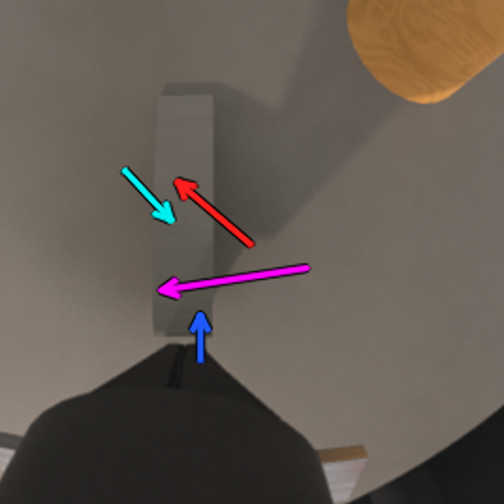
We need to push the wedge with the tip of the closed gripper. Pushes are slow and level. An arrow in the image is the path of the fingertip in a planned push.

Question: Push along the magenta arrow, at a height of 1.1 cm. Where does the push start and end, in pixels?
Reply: From (306, 268) to (161, 290)

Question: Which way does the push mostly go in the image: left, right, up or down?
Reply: left

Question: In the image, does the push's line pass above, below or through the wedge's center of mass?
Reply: Below it

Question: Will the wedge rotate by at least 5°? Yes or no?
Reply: Yes
